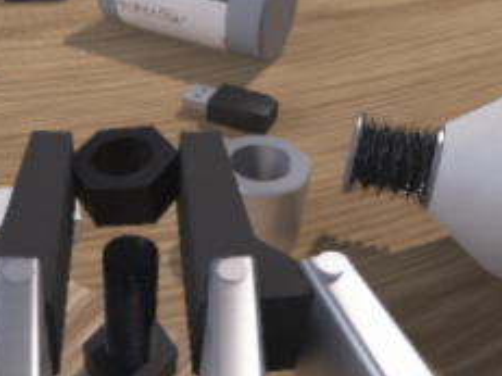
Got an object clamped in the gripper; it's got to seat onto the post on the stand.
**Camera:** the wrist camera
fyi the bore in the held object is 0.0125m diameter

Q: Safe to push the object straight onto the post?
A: Not yet. Tilt the object's rear end 8 degrees right, pivoting on its leading end. Shift the object 5 mm to the near side. Then push it straight on.
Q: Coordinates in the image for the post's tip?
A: (130, 251)
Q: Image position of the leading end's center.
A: (129, 195)
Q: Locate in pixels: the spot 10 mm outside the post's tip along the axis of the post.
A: (131, 215)
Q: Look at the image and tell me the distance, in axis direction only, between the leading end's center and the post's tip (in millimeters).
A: 11 mm
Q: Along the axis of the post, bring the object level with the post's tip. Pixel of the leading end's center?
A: (129, 234)
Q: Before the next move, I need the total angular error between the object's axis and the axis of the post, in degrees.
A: 9 degrees
